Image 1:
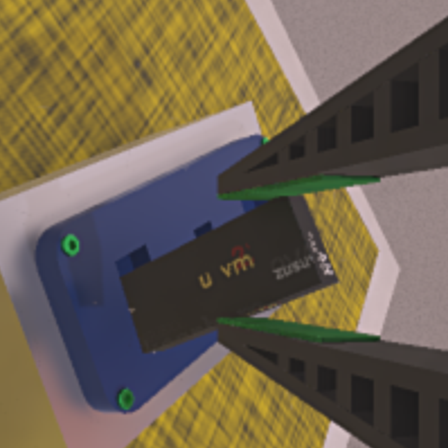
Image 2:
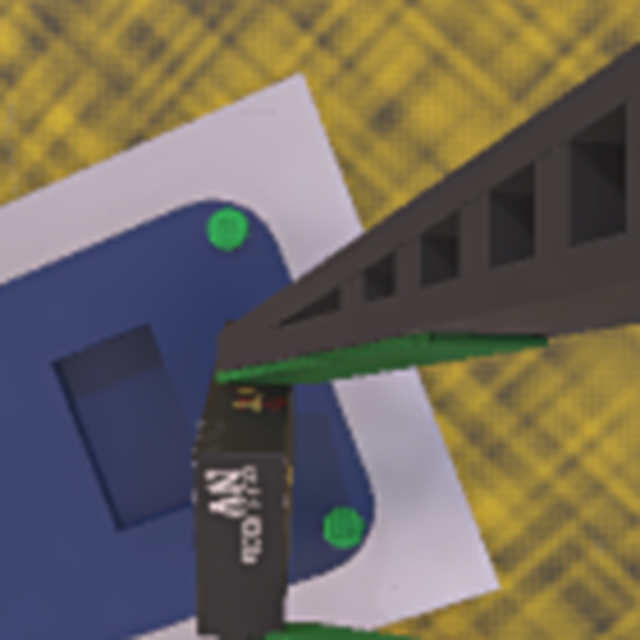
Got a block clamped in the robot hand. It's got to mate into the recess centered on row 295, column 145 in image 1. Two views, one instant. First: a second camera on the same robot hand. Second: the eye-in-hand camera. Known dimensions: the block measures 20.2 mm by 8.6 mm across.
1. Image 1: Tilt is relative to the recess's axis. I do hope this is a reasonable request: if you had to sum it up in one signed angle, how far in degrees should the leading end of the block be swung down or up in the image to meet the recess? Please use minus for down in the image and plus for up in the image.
+15°
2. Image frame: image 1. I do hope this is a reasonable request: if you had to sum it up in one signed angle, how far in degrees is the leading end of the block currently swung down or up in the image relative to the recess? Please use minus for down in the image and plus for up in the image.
-15°
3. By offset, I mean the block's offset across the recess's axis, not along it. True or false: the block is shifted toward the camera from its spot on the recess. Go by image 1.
True
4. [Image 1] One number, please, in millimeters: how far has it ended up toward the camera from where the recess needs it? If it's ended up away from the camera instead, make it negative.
+18 mm
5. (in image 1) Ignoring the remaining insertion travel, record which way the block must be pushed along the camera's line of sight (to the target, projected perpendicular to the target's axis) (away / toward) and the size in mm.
Away, 18 mm
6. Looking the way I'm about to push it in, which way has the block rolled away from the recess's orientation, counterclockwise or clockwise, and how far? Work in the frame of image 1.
Clockwise, 21°.
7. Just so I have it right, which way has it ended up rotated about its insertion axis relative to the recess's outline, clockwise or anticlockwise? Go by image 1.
Clockwise
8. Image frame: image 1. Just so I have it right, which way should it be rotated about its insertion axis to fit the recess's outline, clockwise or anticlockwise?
Anticlockwise
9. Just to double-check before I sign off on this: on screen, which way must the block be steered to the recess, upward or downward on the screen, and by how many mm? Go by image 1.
Upward, 5 mm
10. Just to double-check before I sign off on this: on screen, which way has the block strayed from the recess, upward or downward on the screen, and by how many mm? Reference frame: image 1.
Downward, 5 mm
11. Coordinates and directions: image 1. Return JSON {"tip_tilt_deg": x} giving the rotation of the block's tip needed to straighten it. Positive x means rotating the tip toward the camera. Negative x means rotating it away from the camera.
{"tip_tilt_deg": -3}
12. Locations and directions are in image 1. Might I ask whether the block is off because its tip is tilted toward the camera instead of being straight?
Yes
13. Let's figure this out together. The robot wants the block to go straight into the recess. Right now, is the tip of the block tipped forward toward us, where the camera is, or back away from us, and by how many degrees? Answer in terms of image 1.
Forward toward us, 3 degrees.
